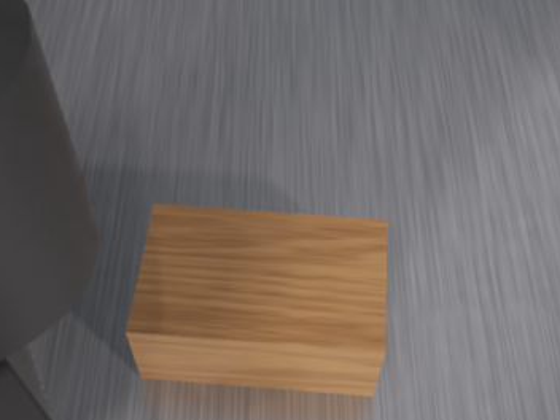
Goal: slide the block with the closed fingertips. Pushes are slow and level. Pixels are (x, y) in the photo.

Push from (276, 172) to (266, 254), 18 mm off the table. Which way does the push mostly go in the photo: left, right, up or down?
down

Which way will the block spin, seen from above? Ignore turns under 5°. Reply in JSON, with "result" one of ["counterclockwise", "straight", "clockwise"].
{"result": "straight"}
